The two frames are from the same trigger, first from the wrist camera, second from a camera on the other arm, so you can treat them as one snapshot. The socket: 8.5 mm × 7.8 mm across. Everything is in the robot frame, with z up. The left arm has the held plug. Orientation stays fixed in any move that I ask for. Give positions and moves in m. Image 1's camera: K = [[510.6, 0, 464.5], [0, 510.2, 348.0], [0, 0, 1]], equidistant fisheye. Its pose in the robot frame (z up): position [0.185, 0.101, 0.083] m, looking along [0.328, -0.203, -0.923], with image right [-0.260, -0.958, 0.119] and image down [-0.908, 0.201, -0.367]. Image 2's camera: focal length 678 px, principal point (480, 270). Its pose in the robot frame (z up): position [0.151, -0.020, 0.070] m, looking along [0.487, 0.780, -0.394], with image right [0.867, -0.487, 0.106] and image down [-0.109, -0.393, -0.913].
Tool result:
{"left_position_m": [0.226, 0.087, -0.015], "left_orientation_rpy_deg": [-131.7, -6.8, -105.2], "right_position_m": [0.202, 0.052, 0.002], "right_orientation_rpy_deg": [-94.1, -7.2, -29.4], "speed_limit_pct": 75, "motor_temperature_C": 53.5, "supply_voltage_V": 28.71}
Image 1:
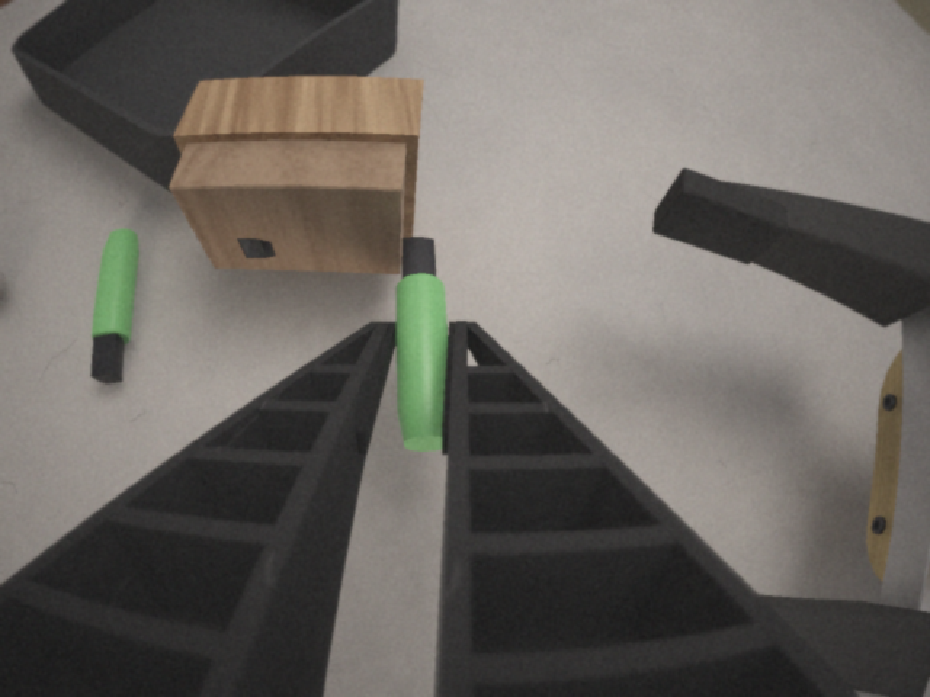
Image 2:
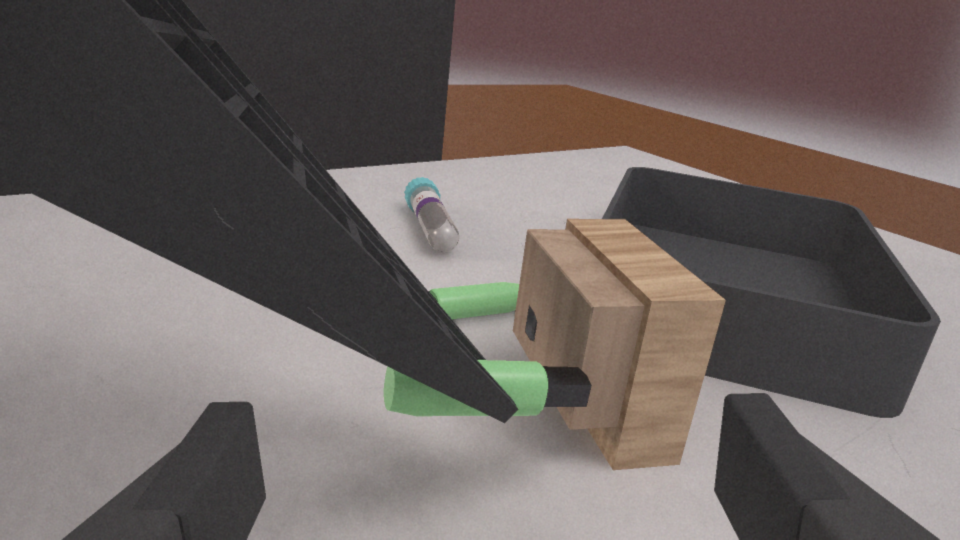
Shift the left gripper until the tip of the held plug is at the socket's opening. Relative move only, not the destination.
[0.011, 0.038, -0.005]

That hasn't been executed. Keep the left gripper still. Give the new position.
[0.226, 0.087, -0.015]
